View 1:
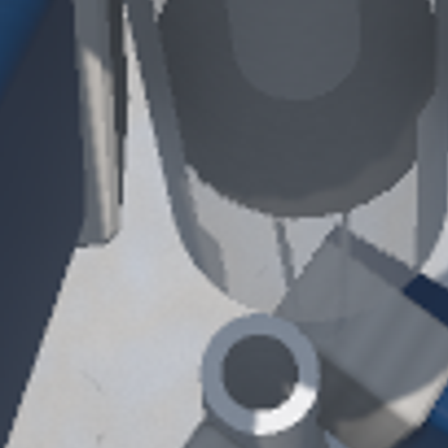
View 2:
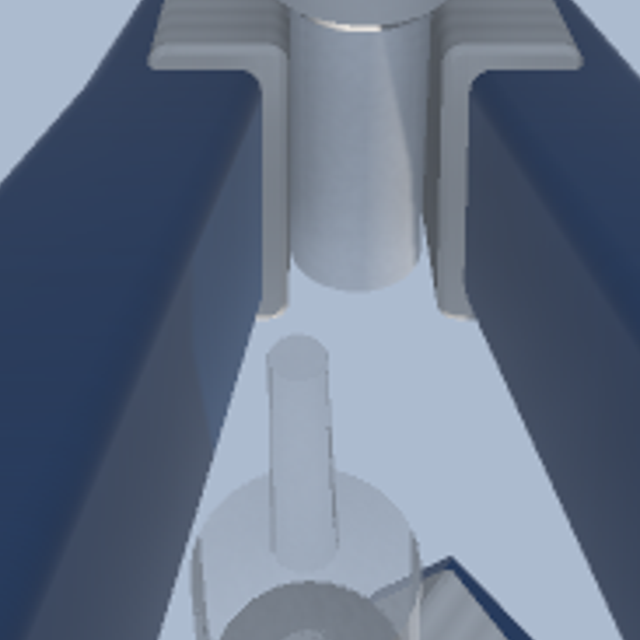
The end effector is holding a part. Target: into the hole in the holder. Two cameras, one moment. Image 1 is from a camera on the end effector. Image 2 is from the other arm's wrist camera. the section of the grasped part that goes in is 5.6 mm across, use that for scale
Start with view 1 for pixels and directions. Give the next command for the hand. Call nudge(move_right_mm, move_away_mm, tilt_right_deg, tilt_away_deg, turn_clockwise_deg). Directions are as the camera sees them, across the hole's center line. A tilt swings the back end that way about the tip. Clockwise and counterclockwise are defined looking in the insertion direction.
nudge(-4.7, -2.2, 3, 0, 0)
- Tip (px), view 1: (319, 312)
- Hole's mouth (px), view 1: (259, 372)
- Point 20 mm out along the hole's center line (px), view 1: (258, 280)
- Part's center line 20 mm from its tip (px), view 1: (310, 208)
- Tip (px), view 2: (297, 357)
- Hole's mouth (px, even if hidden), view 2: (355, 245)
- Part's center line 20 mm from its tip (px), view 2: (304, 531)
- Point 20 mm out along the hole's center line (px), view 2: (351, 439)
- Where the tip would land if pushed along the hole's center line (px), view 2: (297, 272)
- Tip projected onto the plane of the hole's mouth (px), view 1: (317, 348)
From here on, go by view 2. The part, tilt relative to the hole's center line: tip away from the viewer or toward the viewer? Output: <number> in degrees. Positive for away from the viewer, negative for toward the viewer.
-3
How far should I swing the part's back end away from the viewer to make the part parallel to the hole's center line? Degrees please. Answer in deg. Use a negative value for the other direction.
-3
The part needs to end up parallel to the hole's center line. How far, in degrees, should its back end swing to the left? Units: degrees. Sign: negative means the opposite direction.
1
